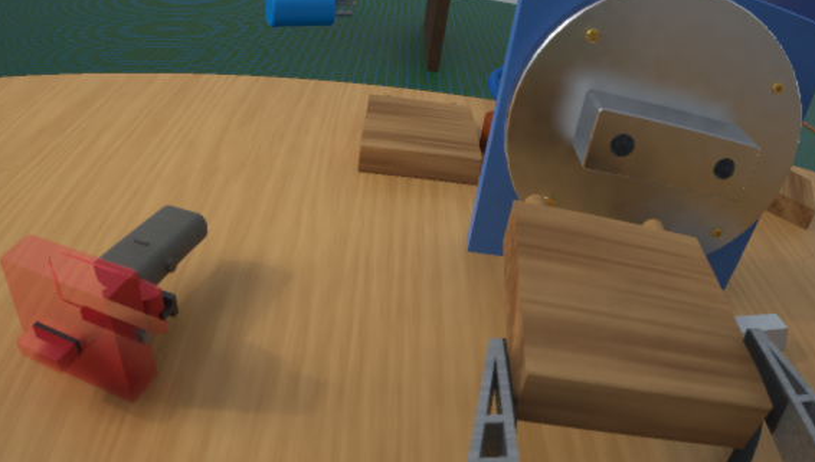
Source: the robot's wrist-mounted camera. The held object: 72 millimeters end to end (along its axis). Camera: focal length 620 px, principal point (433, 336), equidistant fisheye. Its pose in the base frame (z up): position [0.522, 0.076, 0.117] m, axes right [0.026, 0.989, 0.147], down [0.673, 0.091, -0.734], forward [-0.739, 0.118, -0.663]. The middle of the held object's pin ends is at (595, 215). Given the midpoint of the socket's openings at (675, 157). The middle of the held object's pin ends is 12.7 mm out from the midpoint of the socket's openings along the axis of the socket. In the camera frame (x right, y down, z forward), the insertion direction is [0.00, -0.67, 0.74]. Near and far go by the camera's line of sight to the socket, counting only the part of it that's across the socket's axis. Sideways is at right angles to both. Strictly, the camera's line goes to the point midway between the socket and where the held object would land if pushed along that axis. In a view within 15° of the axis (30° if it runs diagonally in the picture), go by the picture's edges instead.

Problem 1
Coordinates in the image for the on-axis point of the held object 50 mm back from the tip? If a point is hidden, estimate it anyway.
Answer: (628, 336)

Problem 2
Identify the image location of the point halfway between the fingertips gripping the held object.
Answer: (629, 350)

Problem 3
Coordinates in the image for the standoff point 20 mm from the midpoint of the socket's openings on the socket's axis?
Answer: (699, 191)

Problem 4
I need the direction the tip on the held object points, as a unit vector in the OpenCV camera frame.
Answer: [0.07, -0.65, 0.75]

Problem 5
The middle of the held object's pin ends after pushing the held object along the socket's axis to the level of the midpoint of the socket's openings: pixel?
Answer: (585, 192)

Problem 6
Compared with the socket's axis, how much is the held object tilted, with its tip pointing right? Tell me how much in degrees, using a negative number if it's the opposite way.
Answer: 2

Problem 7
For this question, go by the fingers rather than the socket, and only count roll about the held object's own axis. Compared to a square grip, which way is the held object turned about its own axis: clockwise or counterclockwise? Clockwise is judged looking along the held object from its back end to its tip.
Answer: Clockwise

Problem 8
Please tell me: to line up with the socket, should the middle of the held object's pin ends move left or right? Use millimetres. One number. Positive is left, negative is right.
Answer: -28.0

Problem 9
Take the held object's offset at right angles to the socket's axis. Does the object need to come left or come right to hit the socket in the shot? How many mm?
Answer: Right, 28.0 mm

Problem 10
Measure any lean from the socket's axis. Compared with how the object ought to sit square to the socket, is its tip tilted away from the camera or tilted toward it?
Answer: Away from the camera

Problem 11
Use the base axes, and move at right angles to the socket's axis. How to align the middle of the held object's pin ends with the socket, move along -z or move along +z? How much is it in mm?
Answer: +z, 16.6 mm

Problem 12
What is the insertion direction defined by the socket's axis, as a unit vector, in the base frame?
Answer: [-1.00, 0.03, 0.00]

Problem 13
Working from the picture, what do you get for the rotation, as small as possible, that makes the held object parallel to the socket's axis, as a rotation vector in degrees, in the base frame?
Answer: [0, 1, 4]

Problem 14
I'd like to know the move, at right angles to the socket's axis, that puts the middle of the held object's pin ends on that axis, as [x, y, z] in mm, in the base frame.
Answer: [0.6, 22.9, 16.6]
